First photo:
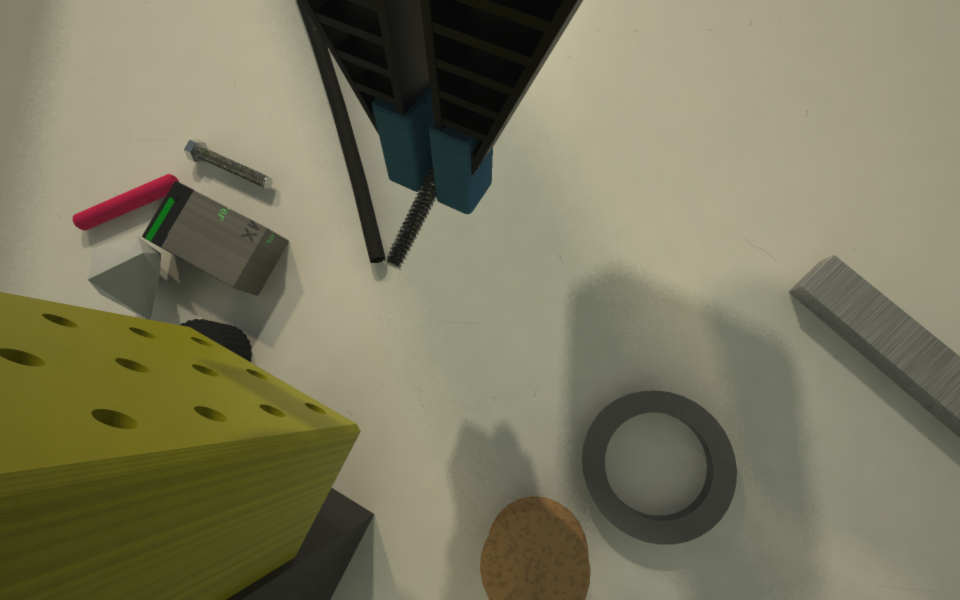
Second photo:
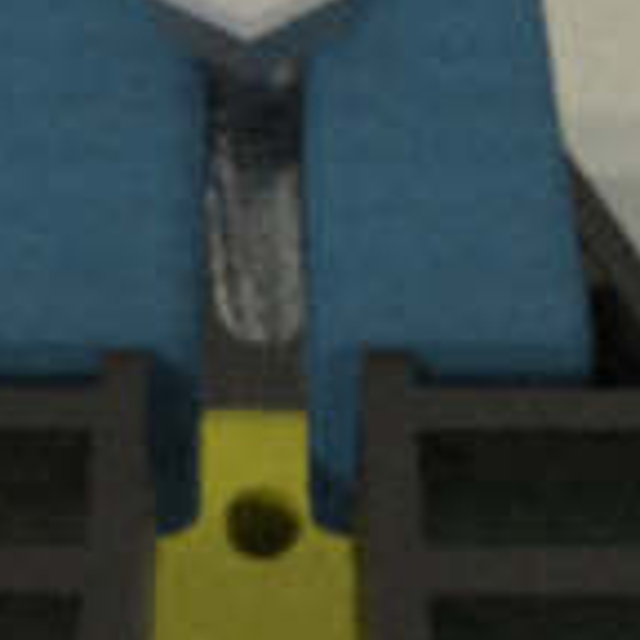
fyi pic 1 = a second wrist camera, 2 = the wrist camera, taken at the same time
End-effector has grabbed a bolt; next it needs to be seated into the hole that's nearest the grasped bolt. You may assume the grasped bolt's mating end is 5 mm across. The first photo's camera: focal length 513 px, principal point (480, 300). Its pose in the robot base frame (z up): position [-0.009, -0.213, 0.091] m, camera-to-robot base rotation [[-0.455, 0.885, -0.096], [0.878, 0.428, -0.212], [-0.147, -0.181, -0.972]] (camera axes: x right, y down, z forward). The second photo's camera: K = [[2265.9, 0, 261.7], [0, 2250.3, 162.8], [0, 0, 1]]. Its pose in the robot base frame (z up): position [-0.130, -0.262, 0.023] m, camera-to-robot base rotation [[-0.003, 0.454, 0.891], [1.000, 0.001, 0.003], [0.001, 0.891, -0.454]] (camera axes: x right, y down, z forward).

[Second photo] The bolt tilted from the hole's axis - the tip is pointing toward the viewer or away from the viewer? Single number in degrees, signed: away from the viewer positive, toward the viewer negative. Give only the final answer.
1.2
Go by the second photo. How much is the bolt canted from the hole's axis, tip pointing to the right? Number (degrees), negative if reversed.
1.2
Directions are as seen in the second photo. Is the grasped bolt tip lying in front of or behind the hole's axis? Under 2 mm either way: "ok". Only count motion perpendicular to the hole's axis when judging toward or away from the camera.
ok
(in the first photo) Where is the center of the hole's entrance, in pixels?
(315, 408)
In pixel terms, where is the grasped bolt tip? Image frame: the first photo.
(391, 266)
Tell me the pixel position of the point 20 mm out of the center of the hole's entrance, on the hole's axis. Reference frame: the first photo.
(356, 332)
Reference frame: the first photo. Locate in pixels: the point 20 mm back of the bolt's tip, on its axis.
(428, 193)
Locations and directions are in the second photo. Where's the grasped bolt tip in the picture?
(265, 303)
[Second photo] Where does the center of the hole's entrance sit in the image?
(263, 522)
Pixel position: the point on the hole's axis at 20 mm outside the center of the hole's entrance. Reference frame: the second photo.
(264, 419)
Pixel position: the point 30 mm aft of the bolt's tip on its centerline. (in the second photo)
(253, 30)
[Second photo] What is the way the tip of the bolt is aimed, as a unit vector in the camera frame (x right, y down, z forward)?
[0.02, 0.44, 0.90]
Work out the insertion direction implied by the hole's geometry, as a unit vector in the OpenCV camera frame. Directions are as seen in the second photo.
[0.00, 0.45, 0.89]
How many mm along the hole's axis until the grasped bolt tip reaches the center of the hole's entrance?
37.8 mm
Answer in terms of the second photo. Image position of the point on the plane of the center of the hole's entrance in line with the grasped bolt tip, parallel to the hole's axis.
(263, 521)
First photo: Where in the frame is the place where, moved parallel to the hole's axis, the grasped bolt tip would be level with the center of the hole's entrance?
(315, 408)
